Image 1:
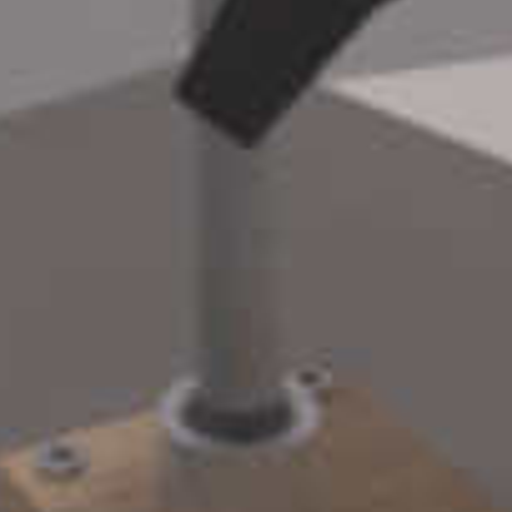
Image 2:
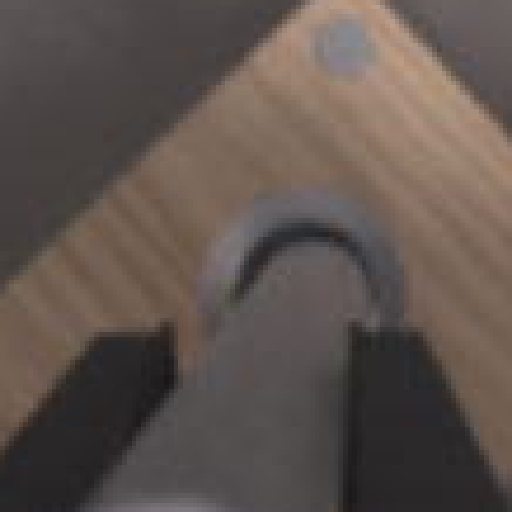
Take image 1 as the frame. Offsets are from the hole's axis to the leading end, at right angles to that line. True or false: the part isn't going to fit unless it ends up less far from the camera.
True
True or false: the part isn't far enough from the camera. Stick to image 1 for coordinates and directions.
False
